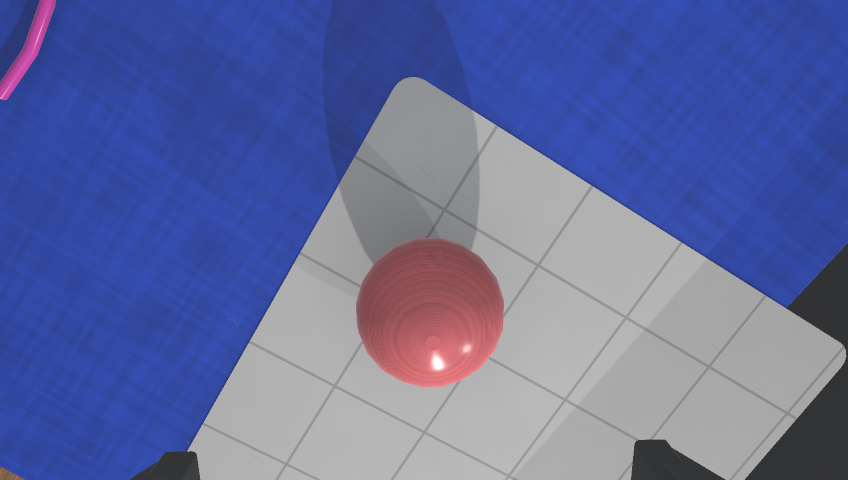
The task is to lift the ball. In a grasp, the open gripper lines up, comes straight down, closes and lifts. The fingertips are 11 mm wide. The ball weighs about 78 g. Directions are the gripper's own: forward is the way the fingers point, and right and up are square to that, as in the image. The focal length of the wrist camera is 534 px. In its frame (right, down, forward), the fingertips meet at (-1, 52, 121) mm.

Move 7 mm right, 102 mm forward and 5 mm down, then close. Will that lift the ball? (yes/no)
yes
